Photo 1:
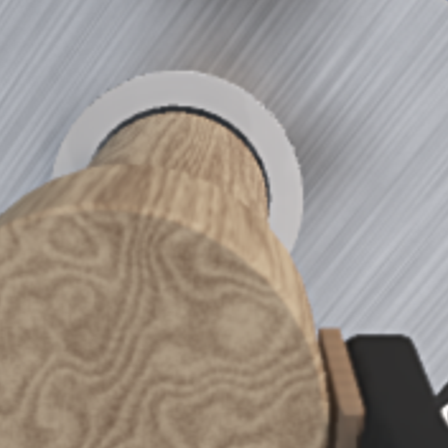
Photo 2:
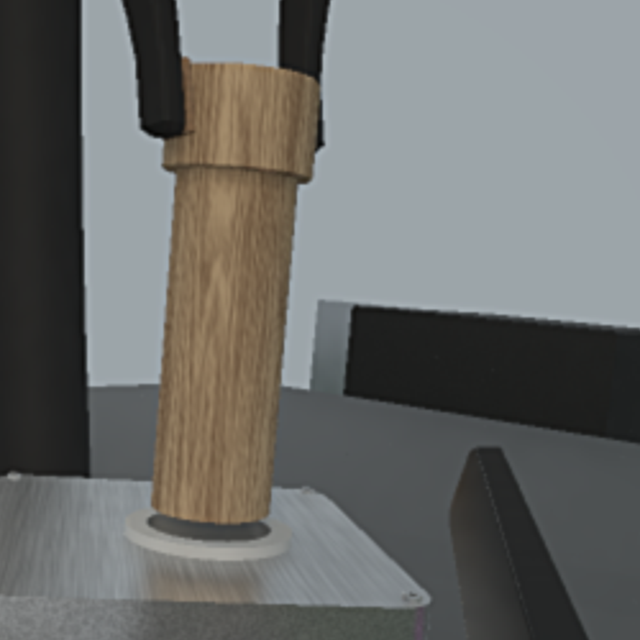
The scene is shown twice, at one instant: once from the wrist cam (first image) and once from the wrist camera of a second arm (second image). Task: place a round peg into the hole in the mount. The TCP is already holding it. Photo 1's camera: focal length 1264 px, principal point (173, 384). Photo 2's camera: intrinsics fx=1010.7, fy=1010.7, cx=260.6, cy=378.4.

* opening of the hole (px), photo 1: (175, 201)
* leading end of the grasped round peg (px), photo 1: (175, 205)
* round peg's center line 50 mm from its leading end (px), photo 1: (154, 269)
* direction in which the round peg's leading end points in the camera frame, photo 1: [0.06, -0.31, 0.95]
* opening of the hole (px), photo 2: (209, 525)
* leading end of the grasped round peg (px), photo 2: (210, 508)
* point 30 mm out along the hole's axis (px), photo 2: (218, 412)
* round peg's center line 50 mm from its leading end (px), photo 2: (225, 318)
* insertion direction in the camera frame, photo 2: [-0.09, 0.99, 0.10]
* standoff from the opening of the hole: 4.5 mm
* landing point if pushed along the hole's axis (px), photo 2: (208, 525)
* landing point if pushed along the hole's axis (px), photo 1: (176, 201)
